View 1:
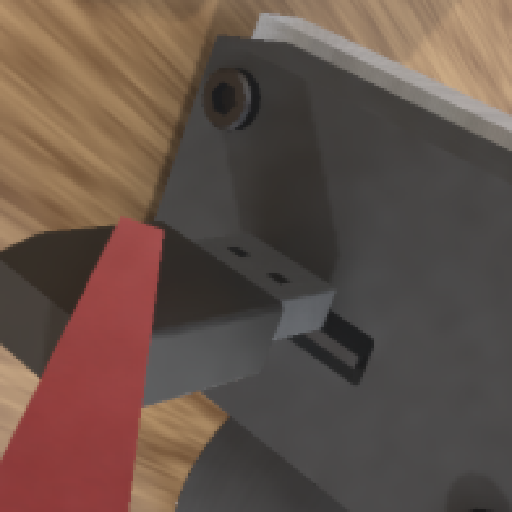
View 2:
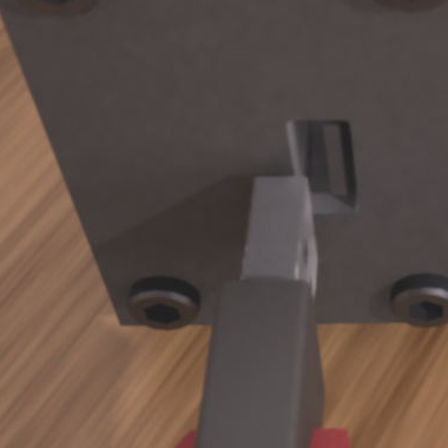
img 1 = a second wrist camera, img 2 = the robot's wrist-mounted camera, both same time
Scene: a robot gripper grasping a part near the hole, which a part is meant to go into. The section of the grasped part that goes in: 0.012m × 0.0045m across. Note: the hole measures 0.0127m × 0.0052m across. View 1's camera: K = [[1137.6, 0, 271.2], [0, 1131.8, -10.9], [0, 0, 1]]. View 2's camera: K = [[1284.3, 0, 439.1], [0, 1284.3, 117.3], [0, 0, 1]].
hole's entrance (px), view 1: (318, 331)
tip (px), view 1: (284, 279)
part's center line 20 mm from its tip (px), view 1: (151, 304)
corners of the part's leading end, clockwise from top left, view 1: (249, 231), (338, 288), (322, 329), (234, 270)
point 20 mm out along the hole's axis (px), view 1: (183, 361)
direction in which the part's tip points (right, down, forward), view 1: [0.59, 0.09, 0.80]
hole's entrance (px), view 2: (324, 168)
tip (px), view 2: (287, 218)
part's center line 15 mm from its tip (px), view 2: (271, 368)
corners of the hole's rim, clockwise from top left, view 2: (285, 120), (349, 119), (359, 212), (301, 213)
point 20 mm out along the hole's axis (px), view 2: (309, 377)
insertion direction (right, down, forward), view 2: [0.00, -0.76, 0.65]
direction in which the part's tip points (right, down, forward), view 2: [0.00, -0.73, 0.68]
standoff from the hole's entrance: 2 mm
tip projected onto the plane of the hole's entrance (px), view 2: (288, 201)
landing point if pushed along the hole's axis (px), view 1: (295, 277)
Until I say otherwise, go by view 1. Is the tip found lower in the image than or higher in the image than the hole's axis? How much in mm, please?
6 mm higher
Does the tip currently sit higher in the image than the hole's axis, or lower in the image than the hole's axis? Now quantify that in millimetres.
6 mm higher
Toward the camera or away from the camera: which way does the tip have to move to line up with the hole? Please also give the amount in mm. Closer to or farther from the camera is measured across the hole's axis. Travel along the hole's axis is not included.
2 mm toward
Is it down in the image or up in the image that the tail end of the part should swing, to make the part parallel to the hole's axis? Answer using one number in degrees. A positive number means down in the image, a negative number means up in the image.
-1
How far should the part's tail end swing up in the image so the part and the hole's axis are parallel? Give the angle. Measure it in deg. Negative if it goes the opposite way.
+1
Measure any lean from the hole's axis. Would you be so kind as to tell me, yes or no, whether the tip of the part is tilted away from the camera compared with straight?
Yes
